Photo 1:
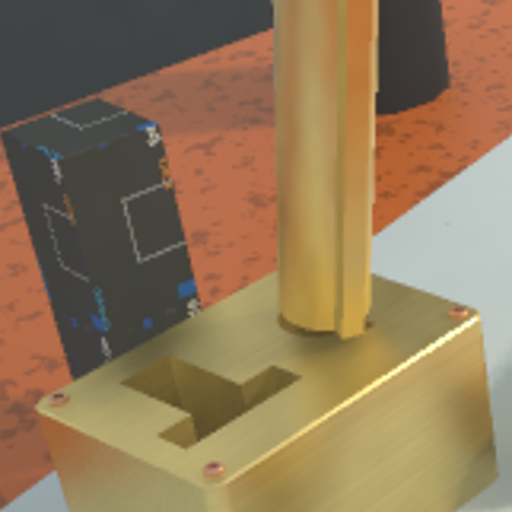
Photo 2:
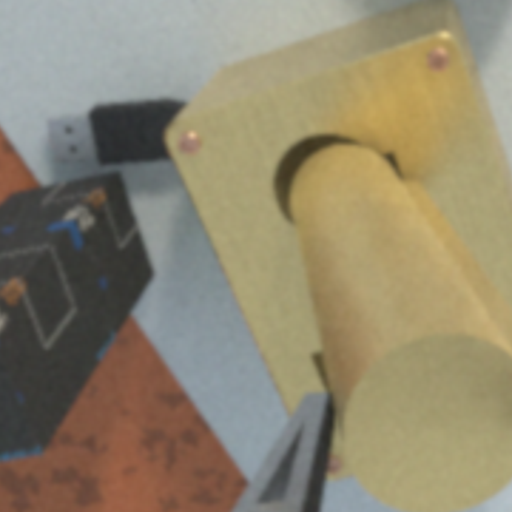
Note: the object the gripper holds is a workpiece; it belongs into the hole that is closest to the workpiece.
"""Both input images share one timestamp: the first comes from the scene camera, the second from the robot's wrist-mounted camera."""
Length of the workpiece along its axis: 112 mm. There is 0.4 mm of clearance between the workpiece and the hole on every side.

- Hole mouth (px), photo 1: [323, 313]
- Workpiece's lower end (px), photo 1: [324, 304]
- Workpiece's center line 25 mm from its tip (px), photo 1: [324, 226]
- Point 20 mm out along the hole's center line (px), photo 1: [311, 248]
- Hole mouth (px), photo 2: [329, 187]
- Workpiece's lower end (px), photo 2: [346, 198]
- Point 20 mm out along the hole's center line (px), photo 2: [319, 218]
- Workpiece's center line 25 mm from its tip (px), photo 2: [359, 229]
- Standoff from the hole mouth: 5 mm
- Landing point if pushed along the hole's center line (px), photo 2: [347, 191]
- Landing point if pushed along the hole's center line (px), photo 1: [327, 320]

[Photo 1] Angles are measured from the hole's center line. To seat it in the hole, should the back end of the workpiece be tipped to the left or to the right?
left

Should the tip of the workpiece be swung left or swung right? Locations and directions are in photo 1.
It should be swung right.

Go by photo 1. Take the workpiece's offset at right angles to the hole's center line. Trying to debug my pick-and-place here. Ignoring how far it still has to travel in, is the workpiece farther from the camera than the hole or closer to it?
Closer

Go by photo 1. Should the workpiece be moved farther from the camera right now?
Yes

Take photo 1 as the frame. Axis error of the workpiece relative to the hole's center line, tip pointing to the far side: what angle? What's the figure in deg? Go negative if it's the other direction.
8.4

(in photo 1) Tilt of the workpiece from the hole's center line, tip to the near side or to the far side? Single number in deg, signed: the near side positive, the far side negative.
-8.4

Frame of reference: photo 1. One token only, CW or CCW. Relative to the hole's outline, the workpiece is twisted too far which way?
CW

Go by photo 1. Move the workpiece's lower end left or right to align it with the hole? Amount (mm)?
Left, 1 mm

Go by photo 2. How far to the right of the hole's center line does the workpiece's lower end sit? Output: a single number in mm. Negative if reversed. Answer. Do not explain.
4

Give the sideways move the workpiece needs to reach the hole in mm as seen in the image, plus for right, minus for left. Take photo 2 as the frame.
-4 mm
